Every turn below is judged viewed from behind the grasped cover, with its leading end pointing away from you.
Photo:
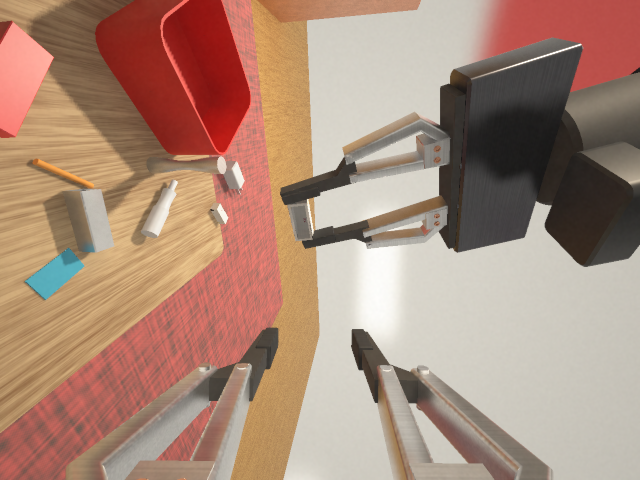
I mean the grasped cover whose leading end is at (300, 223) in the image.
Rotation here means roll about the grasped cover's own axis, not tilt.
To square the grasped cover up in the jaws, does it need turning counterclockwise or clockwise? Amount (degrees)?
Clockwise, 10°
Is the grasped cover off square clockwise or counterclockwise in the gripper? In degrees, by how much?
Counterclockwise, 10°
